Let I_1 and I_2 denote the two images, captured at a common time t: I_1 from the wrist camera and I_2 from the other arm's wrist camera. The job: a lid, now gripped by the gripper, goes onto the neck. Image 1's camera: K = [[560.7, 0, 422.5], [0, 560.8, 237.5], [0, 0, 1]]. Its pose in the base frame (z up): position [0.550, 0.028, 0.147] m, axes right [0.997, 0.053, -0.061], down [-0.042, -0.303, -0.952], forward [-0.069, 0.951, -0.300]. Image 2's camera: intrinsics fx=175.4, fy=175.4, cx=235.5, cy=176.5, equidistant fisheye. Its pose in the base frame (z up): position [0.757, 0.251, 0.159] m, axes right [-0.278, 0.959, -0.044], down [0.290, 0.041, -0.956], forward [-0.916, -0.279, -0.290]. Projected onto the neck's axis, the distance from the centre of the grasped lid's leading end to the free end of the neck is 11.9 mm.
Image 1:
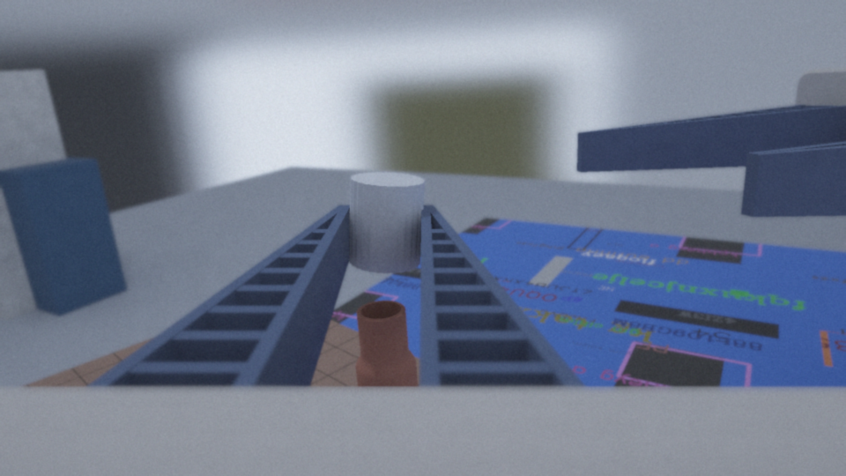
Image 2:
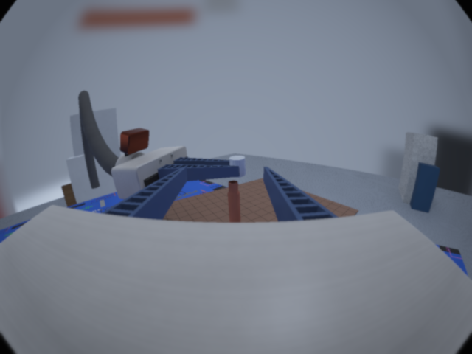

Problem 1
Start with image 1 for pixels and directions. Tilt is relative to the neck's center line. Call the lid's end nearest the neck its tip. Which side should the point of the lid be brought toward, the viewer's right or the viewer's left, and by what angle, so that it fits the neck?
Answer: The viewer's right, 7°
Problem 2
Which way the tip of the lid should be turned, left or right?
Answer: It should be turned to the right.
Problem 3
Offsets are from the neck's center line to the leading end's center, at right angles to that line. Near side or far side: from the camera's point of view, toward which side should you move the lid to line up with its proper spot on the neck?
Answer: Near side
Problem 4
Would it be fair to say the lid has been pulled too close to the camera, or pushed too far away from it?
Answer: pushed
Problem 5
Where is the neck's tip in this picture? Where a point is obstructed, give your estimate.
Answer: (381, 309)
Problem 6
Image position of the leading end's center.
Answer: (384, 261)
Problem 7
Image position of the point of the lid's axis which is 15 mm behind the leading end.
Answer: (386, 212)
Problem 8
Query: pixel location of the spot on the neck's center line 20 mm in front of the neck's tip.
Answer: (375, 244)
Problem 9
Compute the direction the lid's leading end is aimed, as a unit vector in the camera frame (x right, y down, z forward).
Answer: [-0.06, 0.96, 0.29]
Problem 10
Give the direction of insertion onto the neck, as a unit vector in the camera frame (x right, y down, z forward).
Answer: [0.06, 0.95, 0.30]
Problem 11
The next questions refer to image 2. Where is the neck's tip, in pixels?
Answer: (233, 181)
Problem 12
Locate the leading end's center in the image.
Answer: (238, 174)
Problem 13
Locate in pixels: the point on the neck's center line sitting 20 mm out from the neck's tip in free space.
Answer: (232, 168)
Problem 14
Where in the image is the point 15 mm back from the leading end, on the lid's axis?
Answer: (237, 164)
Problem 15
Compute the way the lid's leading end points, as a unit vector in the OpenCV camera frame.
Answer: [0.06, 0.91, 0.40]
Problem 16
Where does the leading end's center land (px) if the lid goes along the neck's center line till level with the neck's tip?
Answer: (238, 182)
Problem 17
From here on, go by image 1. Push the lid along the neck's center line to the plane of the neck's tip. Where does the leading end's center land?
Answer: (387, 297)
